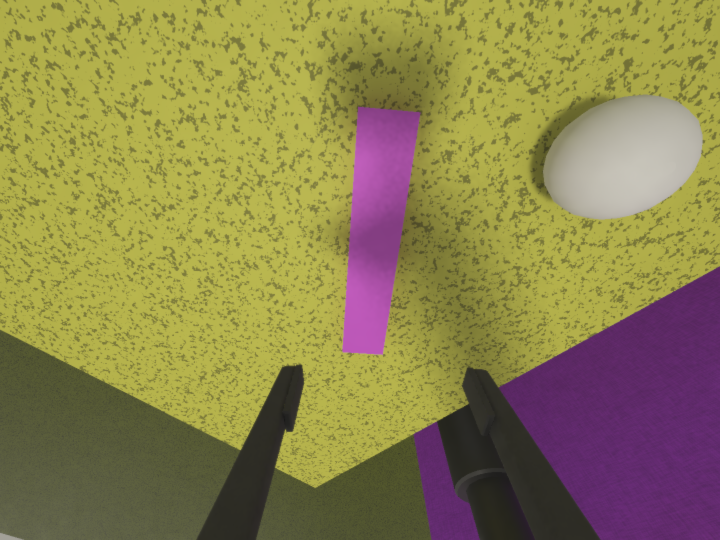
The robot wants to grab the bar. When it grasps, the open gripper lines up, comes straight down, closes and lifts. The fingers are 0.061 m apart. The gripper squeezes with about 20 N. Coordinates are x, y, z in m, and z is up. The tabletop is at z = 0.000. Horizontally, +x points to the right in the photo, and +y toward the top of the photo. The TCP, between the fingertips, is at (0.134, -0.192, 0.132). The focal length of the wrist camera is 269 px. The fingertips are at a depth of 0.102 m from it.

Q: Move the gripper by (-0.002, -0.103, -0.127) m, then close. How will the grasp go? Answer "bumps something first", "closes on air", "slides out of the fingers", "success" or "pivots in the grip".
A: success
